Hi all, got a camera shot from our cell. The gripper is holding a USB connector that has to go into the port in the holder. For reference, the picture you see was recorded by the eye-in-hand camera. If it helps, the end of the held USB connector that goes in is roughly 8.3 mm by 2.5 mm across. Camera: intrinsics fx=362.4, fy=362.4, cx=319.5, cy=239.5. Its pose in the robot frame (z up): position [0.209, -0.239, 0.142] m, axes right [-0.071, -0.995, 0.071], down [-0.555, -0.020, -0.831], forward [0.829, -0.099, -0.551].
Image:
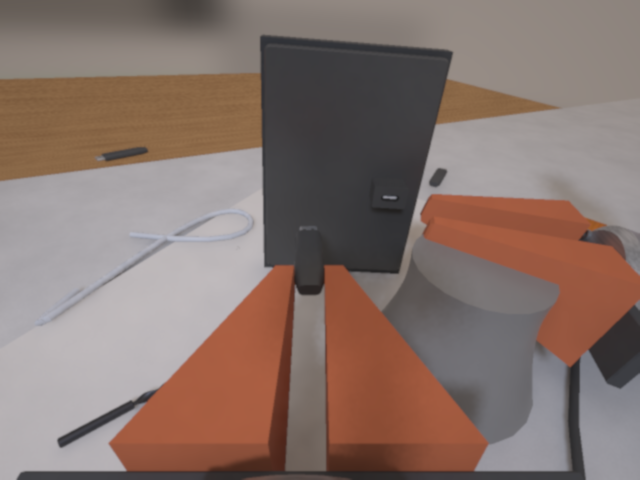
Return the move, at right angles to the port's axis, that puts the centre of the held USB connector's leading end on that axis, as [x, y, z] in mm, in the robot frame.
[-2.6, -41.3, 7.4]
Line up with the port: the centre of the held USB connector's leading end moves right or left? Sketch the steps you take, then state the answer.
Tip at (308, 228), port at (390, 198)
Gap along the axis ≈ 21.9 mm
Pushed straight in, it lands at (309, 206)
Its miss has a component of 81.2 px left
Scale that way ≈ 1.94 px/mm
Offset = 81.2 / 1.94 = 41.9 mm
Answer: Right
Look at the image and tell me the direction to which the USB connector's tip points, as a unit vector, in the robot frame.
[1.00, -0.04, -0.08]
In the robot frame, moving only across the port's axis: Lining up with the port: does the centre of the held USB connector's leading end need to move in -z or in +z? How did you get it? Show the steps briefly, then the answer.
Move right ≈ 41.9 mm, along [-0.06, -0.96, 0.26]
Move away from the camera ≈ 3.5 mm, along [-0.02, -0.26, -0.97]
z: 41.9 × 0.26 + 3.5 × -0.97 = 7.5 mm
Answer: +z
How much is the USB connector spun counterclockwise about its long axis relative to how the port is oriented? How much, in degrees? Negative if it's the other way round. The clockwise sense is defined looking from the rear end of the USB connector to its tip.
+4
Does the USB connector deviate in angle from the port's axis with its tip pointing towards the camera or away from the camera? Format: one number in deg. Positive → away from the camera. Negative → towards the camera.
+4
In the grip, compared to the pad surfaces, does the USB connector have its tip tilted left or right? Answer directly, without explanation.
Left
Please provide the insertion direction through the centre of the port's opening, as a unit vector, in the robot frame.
[1.00, -0.06, 0.00]
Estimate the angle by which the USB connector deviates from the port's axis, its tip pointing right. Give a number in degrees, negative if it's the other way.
-3
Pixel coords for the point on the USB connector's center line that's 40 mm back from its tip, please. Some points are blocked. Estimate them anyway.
(309, 277)
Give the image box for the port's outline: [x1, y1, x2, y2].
[381, 195, 398, 201]
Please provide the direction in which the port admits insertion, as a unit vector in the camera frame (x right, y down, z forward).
[-0.01, -0.55, 0.83]
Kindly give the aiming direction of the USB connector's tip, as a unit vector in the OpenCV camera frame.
[-0.04, -0.48, 0.87]
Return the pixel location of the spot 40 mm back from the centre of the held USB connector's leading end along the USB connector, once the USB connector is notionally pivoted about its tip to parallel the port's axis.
(306, 284)
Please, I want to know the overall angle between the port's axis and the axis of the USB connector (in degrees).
5°
